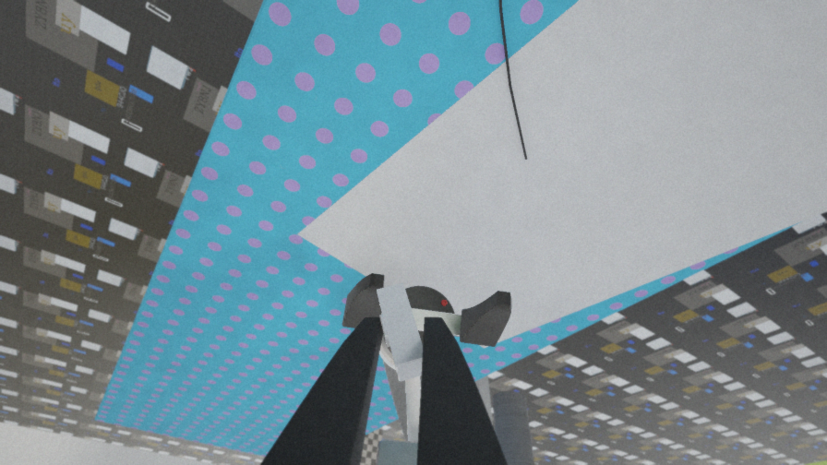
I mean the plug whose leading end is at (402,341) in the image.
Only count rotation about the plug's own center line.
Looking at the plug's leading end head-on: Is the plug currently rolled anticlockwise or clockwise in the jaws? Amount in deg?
17° clockwise
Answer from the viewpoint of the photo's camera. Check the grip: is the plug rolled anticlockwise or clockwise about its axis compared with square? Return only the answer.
Anticlockwise
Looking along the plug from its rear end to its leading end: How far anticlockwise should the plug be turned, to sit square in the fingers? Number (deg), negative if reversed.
-17
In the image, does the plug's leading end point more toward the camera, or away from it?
Away
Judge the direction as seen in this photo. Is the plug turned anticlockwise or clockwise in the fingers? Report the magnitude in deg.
17° anticlockwise
